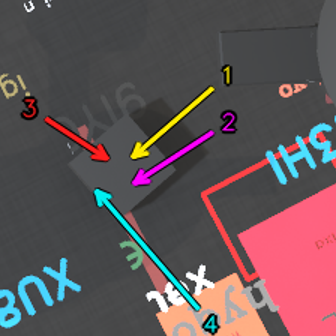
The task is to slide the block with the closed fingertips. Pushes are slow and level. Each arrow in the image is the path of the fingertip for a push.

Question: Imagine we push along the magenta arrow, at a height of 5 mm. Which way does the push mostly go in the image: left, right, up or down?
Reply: left

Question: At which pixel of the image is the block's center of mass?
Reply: (120, 167)

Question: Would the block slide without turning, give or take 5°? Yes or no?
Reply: No
